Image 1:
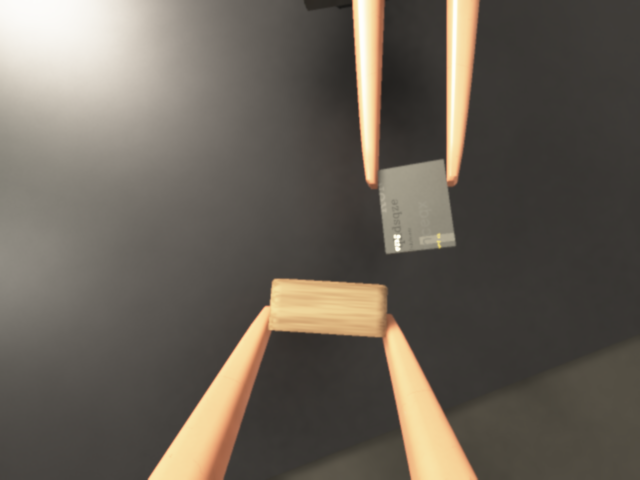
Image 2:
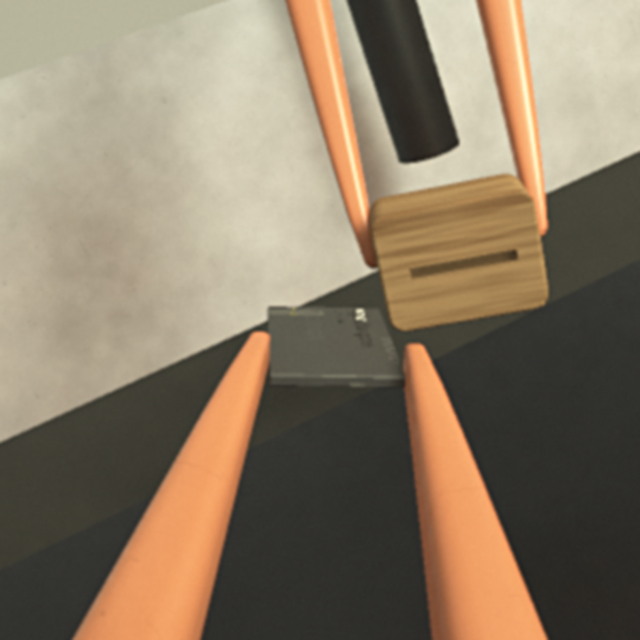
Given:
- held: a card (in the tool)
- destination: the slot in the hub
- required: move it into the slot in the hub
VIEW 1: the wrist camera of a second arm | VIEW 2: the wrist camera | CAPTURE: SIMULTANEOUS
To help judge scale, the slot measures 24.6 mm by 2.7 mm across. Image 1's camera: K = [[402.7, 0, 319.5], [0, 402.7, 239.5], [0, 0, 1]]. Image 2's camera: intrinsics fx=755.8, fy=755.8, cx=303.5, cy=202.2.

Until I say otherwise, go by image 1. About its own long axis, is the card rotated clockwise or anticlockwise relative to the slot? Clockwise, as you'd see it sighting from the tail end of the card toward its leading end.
clockwise

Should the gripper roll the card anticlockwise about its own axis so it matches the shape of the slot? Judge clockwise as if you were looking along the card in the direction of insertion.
yes

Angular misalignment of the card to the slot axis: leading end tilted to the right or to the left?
right

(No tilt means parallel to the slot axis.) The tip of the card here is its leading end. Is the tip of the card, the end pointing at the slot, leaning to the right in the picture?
Yes
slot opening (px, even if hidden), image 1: (327, 285)
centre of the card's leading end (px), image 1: (420, 250)
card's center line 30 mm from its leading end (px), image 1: (410, 170)
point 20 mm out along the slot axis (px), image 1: (330, 230)
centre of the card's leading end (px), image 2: (323, 311)
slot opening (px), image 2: (463, 264)
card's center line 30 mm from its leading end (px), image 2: (337, 376)
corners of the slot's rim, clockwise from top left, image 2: (409, 268), (516, 249), (518, 259), (411, 279)
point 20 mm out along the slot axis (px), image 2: (476, 299)
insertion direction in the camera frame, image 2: [0.07, -0.28, 0.96]
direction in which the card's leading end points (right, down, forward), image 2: [-0.06, -0.24, 0.97]
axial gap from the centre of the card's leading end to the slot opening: 14 mm
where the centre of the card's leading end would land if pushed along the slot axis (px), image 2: (326, 286)
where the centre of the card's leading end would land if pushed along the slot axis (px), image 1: (419, 291)
